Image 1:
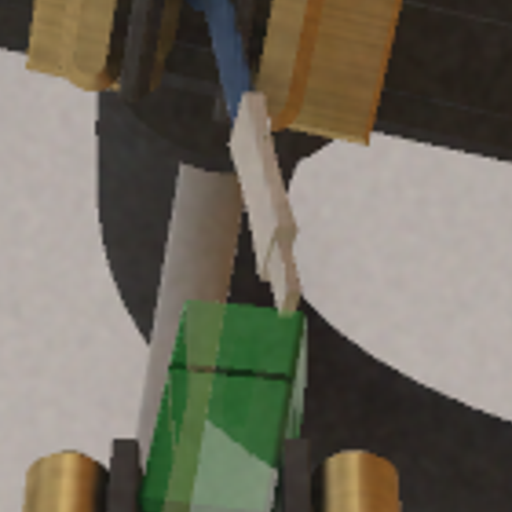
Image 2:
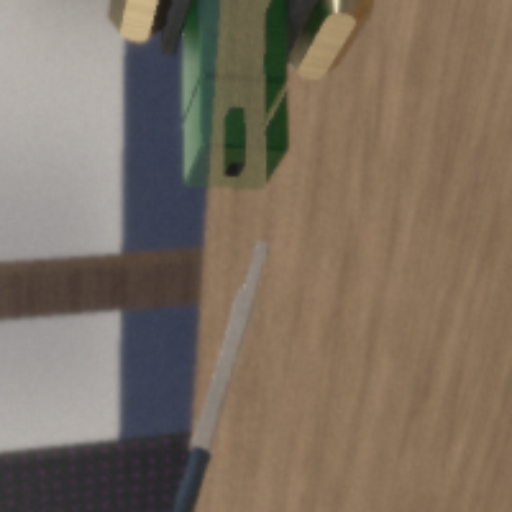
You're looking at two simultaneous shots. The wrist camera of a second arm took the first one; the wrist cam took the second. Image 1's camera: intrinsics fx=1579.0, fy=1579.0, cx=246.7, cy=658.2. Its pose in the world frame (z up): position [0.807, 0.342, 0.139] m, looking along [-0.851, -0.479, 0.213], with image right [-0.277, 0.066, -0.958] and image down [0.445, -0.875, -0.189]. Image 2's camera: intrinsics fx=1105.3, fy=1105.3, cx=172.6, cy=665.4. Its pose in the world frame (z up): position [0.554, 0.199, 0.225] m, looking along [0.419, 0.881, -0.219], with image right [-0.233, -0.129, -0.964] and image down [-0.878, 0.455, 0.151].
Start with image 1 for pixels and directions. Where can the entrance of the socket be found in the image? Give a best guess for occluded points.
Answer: [246, 354]
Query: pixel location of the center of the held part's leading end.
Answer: [290, 303]
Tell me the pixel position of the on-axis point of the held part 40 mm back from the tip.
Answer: [228, 45]
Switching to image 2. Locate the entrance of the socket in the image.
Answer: [234, 169]
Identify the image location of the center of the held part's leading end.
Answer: [263, 247]
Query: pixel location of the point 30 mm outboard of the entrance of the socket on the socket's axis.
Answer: [237, 402]
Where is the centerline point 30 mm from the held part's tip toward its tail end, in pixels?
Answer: [195, 474]
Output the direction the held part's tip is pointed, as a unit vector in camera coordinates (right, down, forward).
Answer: [0.29, -0.96, -0.01]
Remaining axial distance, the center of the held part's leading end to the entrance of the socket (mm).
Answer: 11.3 mm
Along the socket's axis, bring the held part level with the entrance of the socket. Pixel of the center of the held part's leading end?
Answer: [263, 157]
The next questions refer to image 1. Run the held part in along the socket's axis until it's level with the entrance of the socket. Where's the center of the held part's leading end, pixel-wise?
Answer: [274, 388]
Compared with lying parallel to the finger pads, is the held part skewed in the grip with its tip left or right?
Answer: right
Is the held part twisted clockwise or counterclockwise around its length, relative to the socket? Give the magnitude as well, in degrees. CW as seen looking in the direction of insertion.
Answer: Hard to tell from this view: somewhere between 10 deg counterclockwise and 41 deg counterclockwise. A closer look or another angle would help.
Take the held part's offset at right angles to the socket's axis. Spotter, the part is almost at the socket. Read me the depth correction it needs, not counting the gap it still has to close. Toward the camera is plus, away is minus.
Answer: +3.9 mm
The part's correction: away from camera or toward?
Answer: Toward the camera.
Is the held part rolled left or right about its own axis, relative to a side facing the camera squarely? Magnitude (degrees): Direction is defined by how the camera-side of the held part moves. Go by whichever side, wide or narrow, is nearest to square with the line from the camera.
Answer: Unclear from this view: somewhere between 17 deg right and 48 deg right. A closer look or another angle would help.
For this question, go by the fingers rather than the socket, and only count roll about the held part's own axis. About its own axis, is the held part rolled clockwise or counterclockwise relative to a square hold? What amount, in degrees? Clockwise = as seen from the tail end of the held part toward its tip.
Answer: Can't tell exactly from this view: probably between 3 deg clockwise and 28 deg counterclockwise. A closer look or another angle would help.
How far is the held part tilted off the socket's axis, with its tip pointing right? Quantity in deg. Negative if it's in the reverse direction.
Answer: 18
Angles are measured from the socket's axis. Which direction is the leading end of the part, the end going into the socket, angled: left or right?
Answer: right
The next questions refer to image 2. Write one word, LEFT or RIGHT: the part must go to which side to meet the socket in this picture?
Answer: LEFT
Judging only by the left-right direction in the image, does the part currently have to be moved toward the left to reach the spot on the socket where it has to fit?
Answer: Yes
